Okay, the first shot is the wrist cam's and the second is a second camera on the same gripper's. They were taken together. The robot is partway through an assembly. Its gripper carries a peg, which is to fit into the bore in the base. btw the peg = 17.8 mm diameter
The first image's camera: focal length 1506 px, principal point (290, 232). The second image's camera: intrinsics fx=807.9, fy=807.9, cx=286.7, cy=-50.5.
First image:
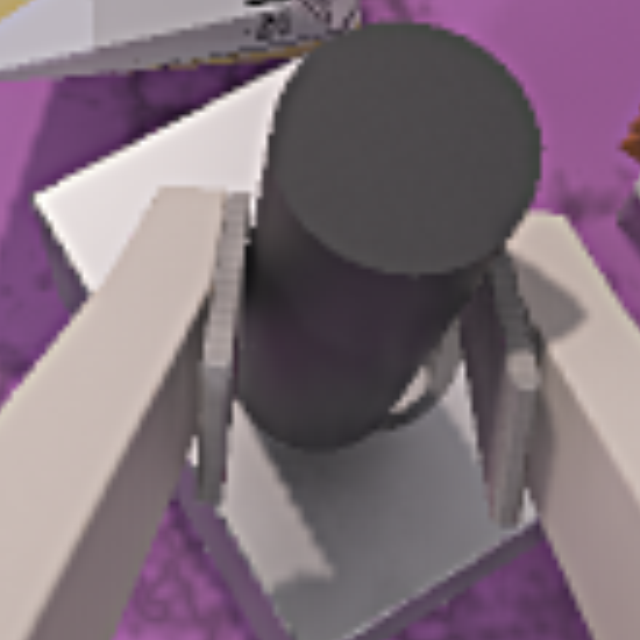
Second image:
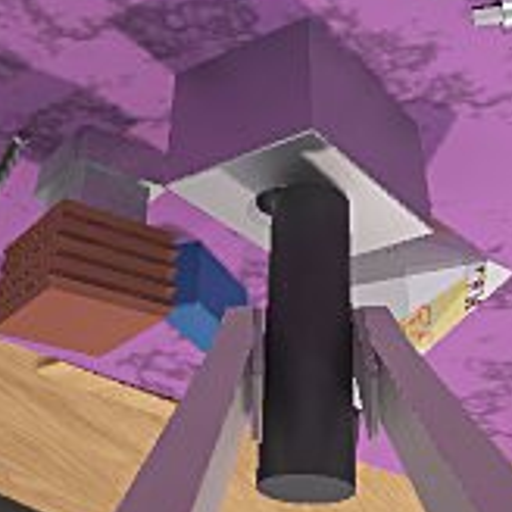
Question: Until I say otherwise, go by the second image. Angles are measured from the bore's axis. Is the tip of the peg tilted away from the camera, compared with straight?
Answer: Yes
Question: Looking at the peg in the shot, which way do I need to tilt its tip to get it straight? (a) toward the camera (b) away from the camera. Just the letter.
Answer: a
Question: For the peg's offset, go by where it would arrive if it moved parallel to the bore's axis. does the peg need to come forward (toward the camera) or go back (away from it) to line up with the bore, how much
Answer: back, 4 mm
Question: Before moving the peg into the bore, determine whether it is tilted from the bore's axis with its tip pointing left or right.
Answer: Right
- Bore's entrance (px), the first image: (355, 328)
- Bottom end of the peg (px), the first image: (317, 362)
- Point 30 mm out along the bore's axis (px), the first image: (383, 211)
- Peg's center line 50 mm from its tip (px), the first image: (392, 179)
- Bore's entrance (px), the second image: (294, 209)
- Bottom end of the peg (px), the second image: (310, 203)
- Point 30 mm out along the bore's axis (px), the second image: (296, 344)
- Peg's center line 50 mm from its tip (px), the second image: (306, 450)
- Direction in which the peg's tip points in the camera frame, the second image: [0.04, -0.67, 0.74]
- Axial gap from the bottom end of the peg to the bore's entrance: 1 mm
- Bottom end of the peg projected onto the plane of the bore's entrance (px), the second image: (310, 200)
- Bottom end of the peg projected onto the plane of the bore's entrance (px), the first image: (316, 365)
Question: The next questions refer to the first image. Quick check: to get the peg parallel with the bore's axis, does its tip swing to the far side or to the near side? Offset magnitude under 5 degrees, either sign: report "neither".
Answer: neither
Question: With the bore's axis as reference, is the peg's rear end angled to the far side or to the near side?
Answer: Near side
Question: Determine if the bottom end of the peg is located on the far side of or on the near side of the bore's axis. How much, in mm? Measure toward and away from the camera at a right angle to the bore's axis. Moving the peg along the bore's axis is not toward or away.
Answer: Near side, 5 mm
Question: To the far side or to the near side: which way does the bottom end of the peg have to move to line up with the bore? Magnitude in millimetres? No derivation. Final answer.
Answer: Far side, 5 mm
